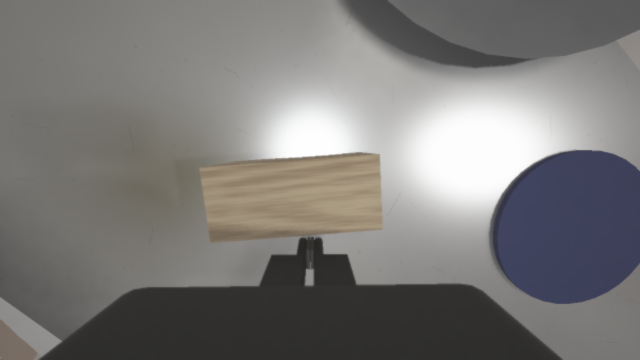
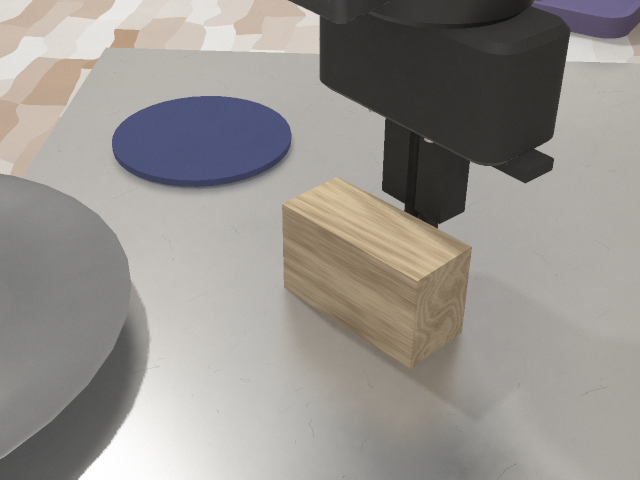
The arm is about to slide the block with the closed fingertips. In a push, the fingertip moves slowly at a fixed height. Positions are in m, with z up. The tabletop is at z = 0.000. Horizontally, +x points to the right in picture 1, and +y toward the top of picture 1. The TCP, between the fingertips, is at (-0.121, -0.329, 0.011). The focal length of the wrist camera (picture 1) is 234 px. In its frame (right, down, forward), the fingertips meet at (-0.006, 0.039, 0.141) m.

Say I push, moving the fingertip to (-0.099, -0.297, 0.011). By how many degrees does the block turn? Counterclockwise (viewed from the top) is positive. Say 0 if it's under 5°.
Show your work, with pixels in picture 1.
The push goes from (310, 245) to (347, 192).
In picture 1, it goes mostly up.
The center of mass is at (297, 190). Projected to the push's height, it's at (298, 186).
The push's line passes right of the center of mass.
Pushing up, right of the center of mass, turns it counterclockwise.
Answer: 23
